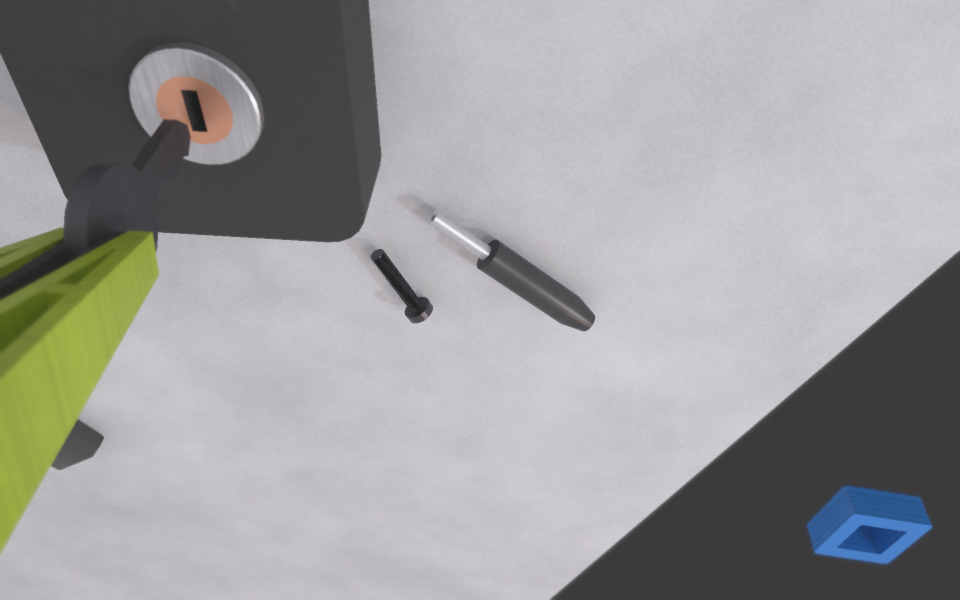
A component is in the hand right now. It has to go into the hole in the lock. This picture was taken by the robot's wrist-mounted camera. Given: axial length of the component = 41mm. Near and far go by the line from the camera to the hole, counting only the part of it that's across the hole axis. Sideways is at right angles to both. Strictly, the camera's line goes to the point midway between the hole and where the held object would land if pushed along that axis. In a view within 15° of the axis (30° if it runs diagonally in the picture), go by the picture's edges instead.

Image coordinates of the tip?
[182, 130]

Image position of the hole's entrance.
[194, 111]

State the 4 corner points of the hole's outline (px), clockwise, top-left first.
[180, 89], [196, 90], [208, 132], [192, 131]

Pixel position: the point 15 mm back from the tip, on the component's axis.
[151, 176]

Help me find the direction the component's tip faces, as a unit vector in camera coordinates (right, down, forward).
[0.07, -0.70, 0.71]

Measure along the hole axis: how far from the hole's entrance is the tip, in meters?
0.002 m

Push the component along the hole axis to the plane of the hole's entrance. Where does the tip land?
[187, 123]

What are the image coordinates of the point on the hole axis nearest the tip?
[190, 118]

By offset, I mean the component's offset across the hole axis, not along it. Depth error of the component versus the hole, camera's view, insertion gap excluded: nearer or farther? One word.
farther

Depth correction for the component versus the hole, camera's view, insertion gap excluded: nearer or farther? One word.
nearer
